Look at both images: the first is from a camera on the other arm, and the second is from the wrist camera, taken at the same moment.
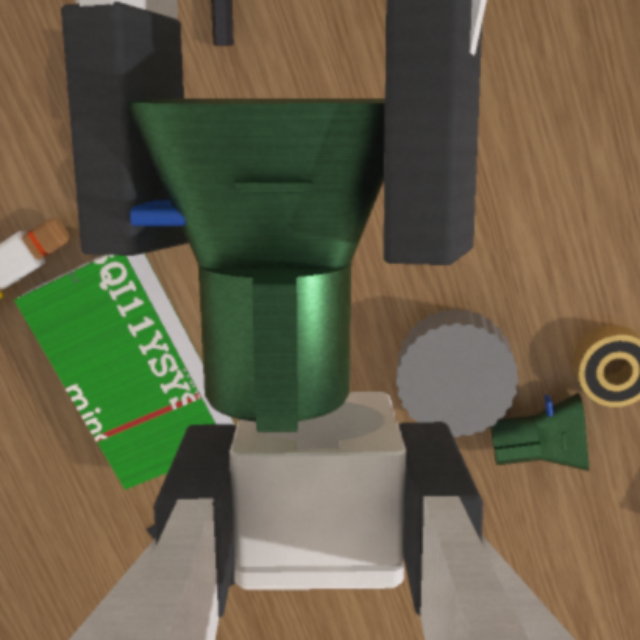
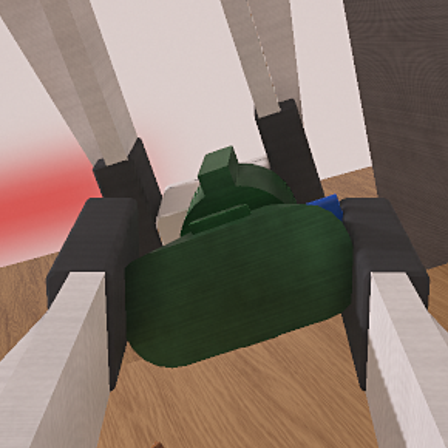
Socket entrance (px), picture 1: [317, 419]
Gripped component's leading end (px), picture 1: [277, 396]
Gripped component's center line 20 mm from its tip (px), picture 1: [275, 270]
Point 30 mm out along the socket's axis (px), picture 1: [315, 247]
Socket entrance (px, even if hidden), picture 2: [238, 271]
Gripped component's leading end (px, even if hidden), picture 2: [243, 215]
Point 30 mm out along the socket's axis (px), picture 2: [237, 334]
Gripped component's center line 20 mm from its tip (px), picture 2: [240, 243]
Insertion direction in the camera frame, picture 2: [0.00, -0.26, 0.97]
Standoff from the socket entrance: 8.6 mm
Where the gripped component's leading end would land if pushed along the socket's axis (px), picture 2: [243, 201]
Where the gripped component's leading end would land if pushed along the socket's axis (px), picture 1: [278, 448]
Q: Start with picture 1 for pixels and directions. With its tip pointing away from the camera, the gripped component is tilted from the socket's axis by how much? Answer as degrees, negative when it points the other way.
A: 5
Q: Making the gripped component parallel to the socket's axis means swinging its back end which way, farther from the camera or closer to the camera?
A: Farther
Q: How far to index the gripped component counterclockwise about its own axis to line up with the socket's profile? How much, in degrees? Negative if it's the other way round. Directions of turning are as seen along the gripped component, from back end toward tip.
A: -2
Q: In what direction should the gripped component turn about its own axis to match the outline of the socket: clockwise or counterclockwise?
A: Clockwise
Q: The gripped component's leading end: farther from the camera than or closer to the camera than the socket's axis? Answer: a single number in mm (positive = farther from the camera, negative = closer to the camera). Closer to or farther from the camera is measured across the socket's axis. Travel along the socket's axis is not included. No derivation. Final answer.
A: -15.0
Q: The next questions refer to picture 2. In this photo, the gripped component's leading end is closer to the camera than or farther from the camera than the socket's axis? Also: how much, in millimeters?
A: 16.4 mm closer
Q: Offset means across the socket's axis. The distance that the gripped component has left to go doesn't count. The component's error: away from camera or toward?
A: Toward the camera.
